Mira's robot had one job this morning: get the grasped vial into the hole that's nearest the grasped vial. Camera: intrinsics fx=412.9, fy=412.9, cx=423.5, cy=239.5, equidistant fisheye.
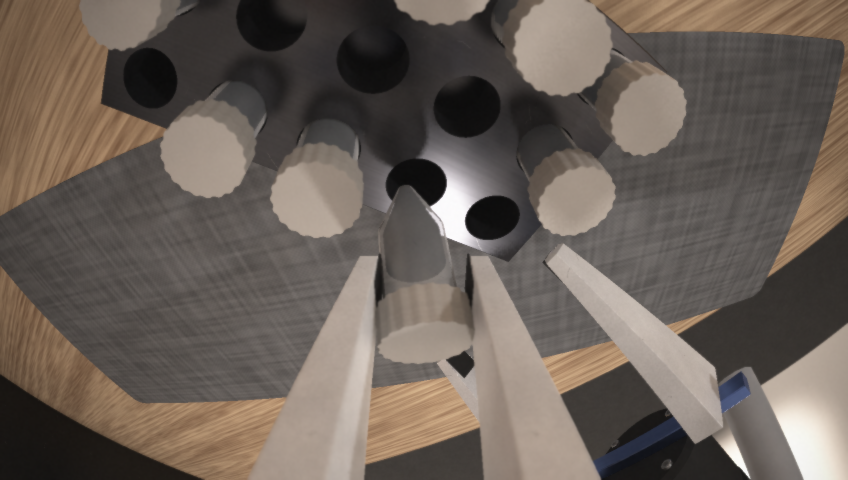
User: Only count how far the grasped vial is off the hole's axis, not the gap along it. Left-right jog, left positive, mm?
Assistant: -4.3 mm
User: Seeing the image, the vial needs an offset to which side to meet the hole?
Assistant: The right
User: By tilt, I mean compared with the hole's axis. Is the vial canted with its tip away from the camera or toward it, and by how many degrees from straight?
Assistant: Tip toward the camera, 11°
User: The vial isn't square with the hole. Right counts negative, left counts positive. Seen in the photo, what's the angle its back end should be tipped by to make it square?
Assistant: 2°
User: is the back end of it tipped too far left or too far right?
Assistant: right
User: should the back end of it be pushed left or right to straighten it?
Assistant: left
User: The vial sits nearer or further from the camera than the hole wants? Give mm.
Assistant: Nearer, 3.5 mm.
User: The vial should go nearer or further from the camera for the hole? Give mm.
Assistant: Further, 3.5 mm.
